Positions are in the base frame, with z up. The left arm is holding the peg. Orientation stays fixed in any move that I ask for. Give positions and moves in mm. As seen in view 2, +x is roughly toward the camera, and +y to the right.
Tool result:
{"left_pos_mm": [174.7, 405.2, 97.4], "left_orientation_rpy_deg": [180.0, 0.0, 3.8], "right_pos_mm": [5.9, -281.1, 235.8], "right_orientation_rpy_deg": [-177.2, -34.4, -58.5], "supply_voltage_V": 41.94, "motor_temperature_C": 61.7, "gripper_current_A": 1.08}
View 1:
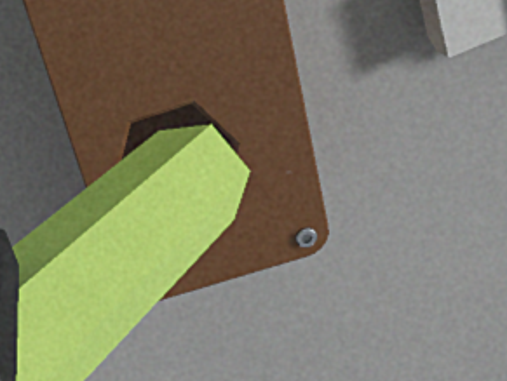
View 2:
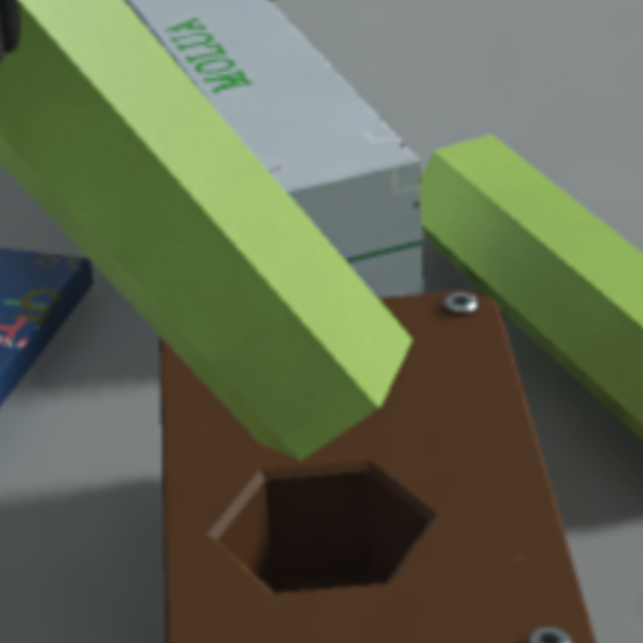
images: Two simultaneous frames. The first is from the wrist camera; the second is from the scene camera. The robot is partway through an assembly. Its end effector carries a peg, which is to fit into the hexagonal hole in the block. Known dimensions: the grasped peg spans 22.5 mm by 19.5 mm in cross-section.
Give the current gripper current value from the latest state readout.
1.08 A
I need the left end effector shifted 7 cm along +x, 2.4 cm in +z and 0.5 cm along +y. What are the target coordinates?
[244.7, 410.2, 121.4]
